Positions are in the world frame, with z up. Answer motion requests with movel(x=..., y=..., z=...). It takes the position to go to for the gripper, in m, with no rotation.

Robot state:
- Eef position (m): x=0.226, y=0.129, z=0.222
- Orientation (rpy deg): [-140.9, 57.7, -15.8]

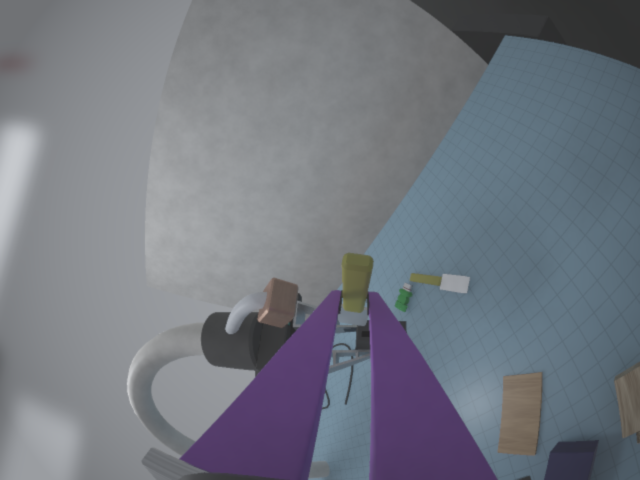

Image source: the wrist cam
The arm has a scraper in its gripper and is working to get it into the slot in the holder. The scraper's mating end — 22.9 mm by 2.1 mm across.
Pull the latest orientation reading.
[-140.9, 57.7, -15.8]
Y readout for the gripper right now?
0.129 m
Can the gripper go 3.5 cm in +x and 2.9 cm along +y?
movel(x=0.261, y=0.158, z=0.222)
